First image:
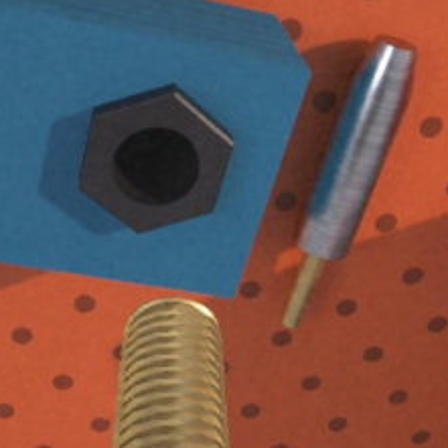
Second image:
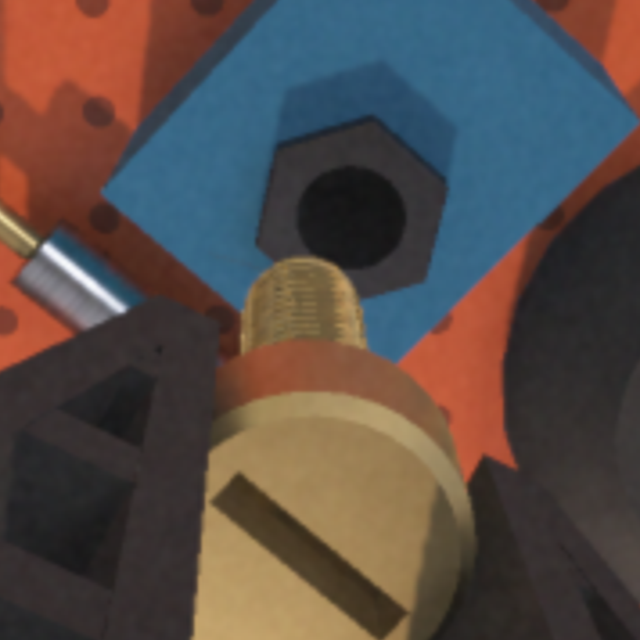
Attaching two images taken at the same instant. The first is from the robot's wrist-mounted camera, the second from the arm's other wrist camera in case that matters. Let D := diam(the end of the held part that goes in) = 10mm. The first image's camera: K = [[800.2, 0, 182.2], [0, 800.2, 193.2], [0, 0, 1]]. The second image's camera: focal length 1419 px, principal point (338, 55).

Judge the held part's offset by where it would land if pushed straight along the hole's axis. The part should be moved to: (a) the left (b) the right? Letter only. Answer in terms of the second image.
b
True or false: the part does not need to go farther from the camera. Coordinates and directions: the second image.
False
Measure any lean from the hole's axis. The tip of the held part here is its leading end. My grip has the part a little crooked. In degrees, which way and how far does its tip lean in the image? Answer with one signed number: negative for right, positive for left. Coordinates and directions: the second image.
3°
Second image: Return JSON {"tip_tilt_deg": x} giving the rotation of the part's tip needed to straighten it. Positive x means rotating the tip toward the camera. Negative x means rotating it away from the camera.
{"tip_tilt_deg": 4}
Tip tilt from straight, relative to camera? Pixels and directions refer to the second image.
4° away from the camera.
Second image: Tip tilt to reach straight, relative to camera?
4° toward the camera.
